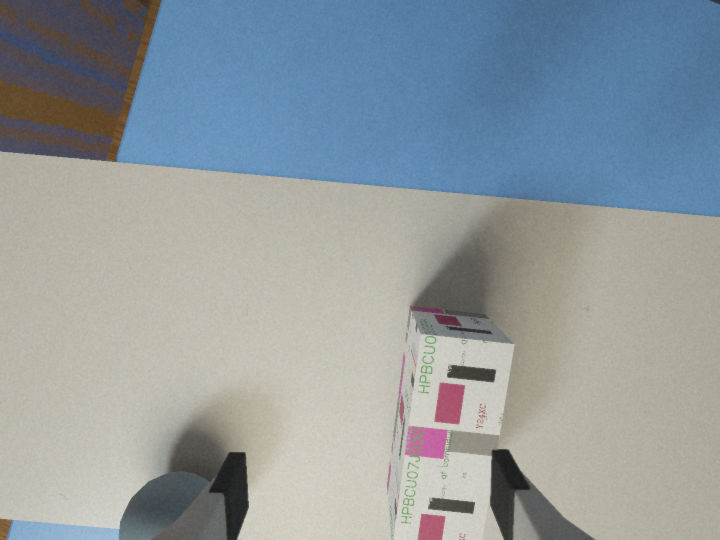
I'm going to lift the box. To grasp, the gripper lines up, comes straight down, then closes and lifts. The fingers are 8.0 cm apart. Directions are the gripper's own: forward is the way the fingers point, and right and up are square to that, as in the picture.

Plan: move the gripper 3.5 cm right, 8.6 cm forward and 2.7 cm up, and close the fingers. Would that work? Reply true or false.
true

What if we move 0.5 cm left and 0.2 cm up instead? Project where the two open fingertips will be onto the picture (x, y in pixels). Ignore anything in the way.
(232, 475) and (475, 473)

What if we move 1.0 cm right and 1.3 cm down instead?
(280, 515) and (520, 513)

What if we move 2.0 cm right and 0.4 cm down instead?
(308, 491) and (550, 489)

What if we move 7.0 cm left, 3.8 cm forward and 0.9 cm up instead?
(98, 406) and (294, 404)
